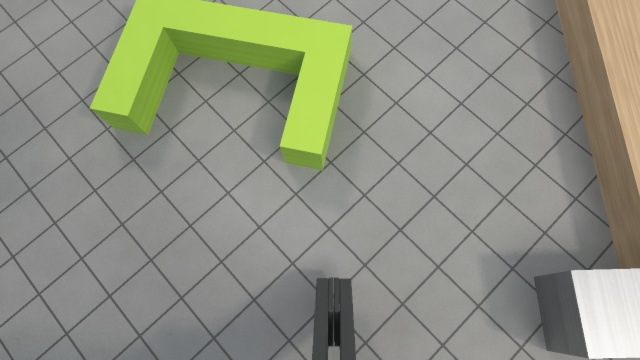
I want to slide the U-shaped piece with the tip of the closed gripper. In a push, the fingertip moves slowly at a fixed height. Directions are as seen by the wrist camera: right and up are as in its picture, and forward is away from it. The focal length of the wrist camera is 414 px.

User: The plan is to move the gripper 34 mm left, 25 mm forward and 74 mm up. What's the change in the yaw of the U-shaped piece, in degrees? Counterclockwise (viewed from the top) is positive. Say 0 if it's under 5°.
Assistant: 0

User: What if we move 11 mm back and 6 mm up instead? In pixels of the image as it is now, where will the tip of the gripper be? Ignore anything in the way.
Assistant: (334, 286)
